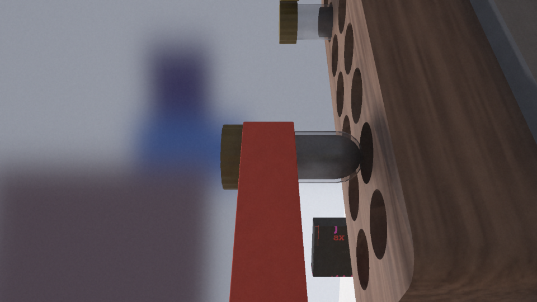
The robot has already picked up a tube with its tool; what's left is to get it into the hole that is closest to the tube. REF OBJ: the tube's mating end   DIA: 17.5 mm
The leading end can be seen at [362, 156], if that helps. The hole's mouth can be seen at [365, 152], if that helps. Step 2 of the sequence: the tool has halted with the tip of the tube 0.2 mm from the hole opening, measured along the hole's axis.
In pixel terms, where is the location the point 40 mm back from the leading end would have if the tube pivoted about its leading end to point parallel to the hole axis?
[243, 156]
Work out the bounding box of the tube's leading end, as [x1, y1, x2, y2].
[361, 151, 363, 162]
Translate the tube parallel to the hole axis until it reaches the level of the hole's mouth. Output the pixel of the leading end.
[363, 156]
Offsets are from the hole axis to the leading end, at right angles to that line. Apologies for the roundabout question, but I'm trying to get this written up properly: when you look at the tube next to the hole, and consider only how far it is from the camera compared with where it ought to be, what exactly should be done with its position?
Move it closer to the camera
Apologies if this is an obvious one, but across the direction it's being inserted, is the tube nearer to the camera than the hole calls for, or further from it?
further
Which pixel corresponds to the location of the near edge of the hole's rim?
[373, 152]
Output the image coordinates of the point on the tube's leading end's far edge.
[361, 156]
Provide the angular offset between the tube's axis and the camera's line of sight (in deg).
78°
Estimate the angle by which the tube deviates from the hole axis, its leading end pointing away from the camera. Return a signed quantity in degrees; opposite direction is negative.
0
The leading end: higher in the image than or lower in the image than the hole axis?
lower
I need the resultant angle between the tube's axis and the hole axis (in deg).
0°
